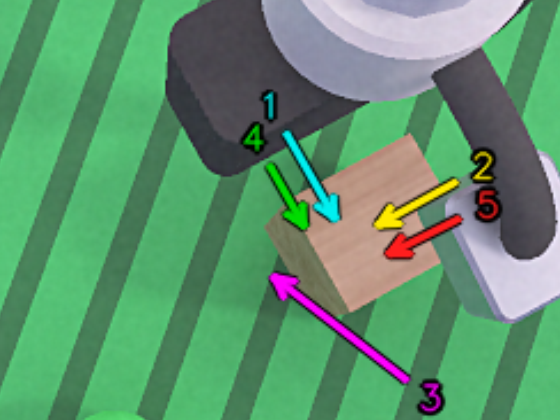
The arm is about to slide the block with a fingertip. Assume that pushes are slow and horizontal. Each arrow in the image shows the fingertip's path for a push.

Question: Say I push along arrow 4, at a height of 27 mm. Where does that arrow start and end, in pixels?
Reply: From [270, 166] to [303, 225]

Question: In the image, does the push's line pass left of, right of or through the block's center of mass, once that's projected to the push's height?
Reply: Left of it

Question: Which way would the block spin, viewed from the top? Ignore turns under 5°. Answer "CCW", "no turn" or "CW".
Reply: CCW
